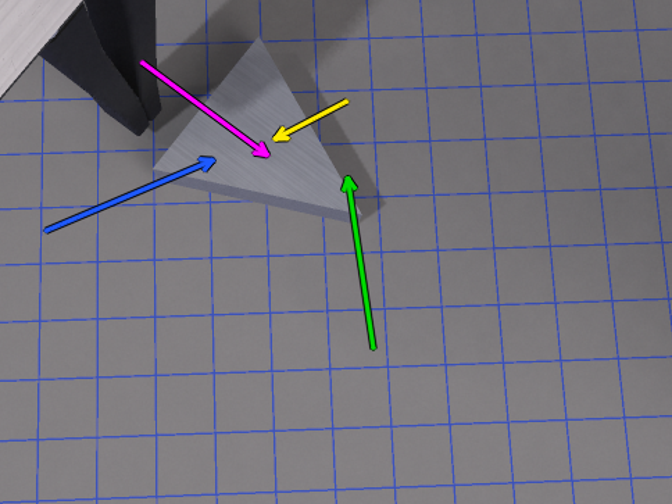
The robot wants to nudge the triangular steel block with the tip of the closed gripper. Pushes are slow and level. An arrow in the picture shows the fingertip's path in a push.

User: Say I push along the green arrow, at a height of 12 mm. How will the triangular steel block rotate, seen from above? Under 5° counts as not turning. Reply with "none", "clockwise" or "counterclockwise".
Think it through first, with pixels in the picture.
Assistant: The push goes from (373, 348) to (347, 178).
In the picture, it goes mostly up.
The center of mass is at (257, 145).
The push's line passes right of the center of mass.
Pushing up, right of the center of mass, turns it counterclockwise.
Answer: counterclockwise
